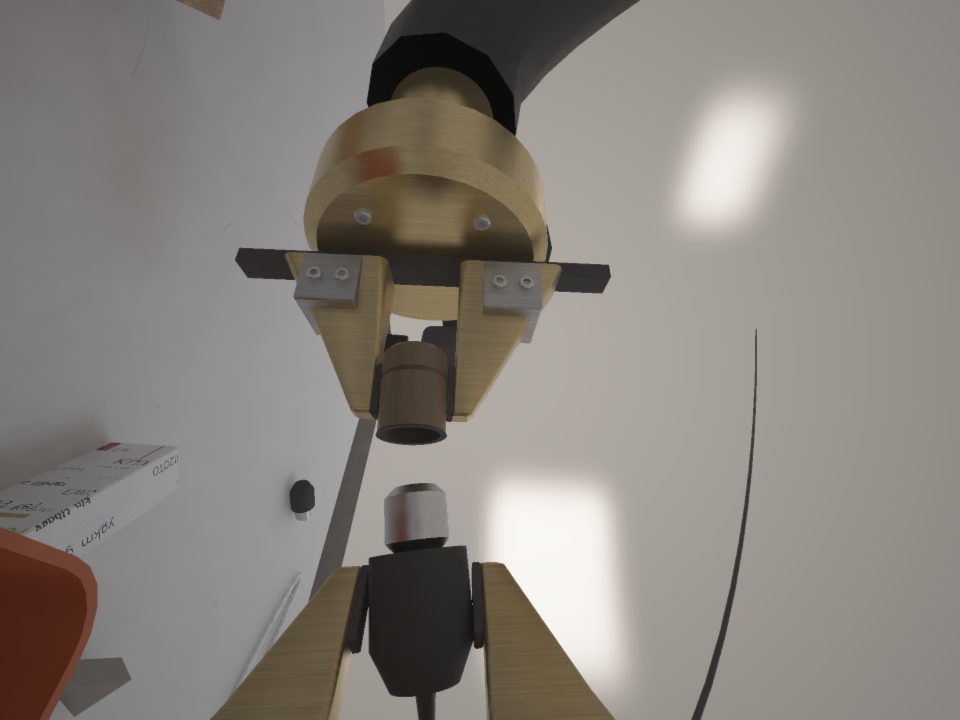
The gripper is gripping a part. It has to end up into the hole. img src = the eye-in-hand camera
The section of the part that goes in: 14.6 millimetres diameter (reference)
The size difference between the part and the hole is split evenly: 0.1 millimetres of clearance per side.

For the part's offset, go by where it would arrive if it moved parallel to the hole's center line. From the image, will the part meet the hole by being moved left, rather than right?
Yes
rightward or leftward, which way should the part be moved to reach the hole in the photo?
leftward
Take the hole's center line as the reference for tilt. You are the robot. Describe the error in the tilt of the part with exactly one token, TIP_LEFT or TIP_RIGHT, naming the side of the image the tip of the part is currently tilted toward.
TIP_LEFT
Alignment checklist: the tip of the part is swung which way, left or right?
left
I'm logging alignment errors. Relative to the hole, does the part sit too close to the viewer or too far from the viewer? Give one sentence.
It sits too close to the viewer.
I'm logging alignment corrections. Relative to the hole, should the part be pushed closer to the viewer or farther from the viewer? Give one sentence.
It should be pushed farther from the viewer.
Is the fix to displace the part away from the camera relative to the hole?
Yes
